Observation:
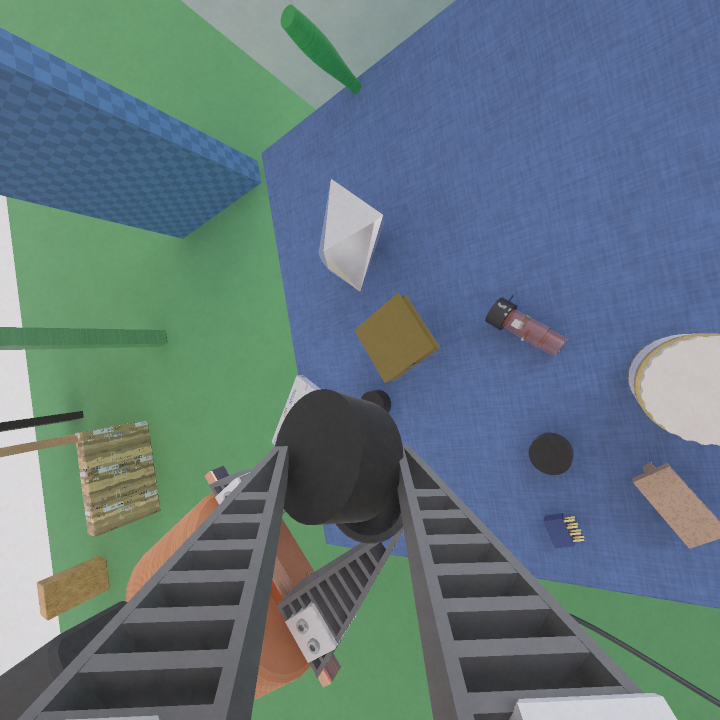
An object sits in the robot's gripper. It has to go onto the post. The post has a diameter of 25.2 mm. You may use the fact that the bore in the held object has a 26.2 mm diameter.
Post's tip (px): x=368, y=498
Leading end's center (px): x=355, y=458
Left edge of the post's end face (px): x=328, y=497
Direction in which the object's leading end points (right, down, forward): [0.67, 0.27, 0.70]

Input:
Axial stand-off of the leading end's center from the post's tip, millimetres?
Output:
Hard to tell when looking along the axis: probably 16 to 28 mm. A look from the side would help.
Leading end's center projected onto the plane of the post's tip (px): x=364, y=456

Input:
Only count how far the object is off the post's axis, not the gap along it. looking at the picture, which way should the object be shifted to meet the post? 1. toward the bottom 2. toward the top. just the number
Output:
1

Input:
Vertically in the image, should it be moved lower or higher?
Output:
Lower

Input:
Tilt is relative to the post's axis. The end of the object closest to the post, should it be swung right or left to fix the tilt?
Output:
It should be swung left.

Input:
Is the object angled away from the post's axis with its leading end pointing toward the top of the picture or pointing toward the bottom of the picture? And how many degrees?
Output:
6.0 degrees down

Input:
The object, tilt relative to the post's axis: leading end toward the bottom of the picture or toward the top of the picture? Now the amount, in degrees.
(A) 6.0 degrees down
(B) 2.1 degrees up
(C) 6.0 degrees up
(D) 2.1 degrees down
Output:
A

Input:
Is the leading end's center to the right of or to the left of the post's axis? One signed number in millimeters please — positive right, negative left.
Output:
-1.0

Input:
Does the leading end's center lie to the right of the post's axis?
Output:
No
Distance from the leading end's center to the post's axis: 12.1 mm
